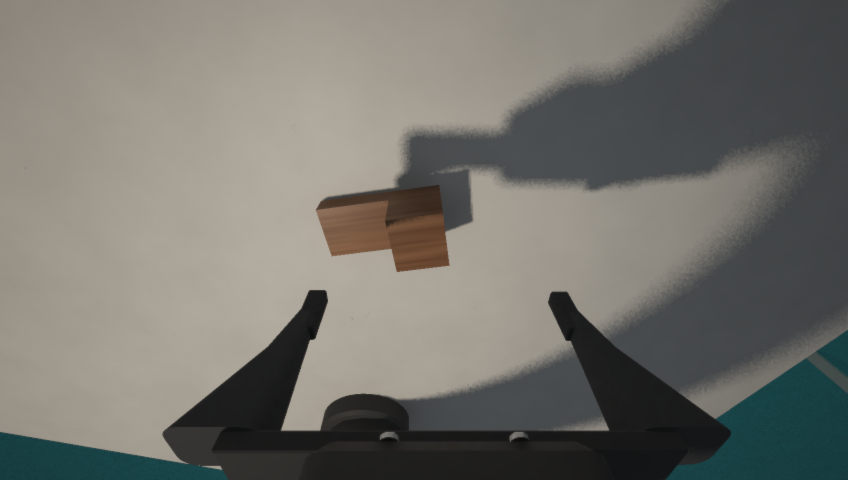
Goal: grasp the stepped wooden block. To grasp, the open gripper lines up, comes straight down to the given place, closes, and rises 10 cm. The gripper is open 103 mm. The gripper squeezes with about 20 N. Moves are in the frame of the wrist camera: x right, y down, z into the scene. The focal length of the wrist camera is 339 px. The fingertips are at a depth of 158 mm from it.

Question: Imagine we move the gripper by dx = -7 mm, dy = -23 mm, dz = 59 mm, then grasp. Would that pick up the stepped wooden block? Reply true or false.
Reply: true
